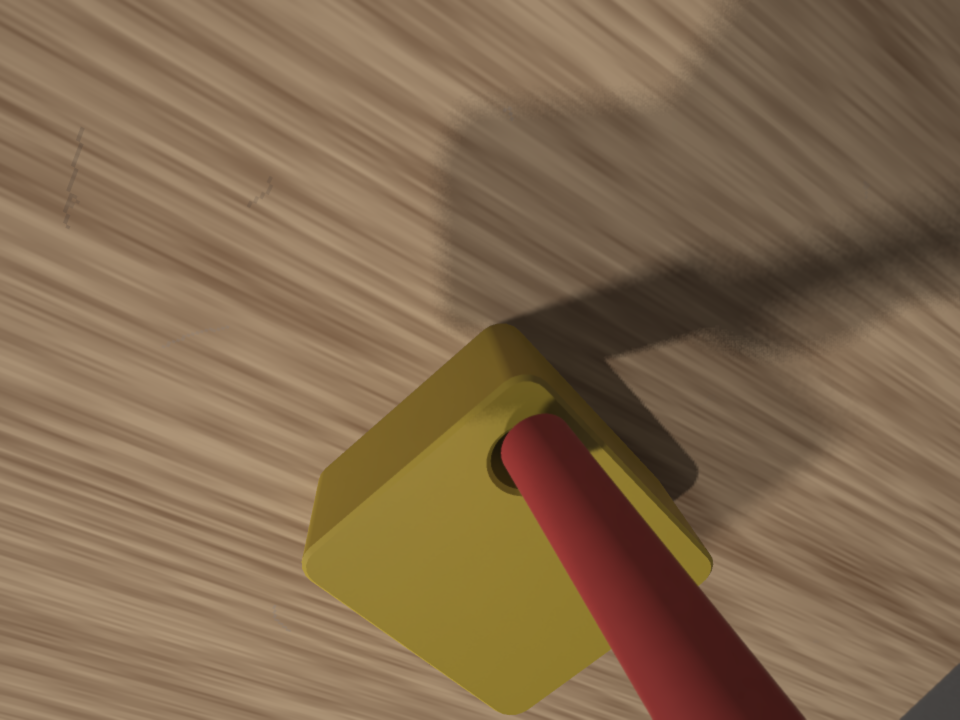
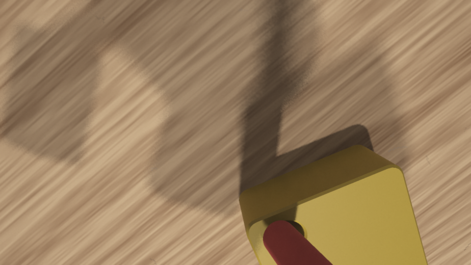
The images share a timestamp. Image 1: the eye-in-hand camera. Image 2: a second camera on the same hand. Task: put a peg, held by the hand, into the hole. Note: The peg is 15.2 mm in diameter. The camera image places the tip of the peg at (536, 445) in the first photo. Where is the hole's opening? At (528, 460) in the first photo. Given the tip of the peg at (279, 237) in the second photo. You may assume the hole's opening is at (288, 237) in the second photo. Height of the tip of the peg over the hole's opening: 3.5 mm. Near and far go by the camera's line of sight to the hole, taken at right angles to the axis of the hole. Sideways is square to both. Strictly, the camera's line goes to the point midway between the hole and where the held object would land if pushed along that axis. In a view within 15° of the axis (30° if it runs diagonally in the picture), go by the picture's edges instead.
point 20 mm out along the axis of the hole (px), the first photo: (549, 519)
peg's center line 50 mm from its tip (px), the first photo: (679, 653)
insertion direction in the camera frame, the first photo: [-0.12, -0.38, 0.92]
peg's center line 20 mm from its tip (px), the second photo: (298, 259)
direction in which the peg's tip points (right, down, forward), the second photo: [-0.22, -0.09, 0.97]
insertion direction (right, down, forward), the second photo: [-0.09, -0.24, 0.97]
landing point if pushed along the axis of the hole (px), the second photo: (277, 232)
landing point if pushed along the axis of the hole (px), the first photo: (533, 437)
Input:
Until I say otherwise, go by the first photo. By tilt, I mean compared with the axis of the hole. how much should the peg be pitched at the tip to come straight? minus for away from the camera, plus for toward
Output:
-8°
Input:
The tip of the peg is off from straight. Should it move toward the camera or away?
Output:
away
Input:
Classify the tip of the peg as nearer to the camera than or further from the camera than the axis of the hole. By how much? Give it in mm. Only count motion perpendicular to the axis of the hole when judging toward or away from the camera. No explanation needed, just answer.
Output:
nearer, 4.9 mm
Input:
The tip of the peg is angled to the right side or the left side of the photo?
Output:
It is angled to the left side.
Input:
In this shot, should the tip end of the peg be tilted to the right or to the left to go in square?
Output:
It should be tilted to the right.
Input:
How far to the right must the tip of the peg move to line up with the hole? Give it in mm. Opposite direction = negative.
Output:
-2.7
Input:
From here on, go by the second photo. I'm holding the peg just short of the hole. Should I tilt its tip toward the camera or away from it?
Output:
Toward the camera.
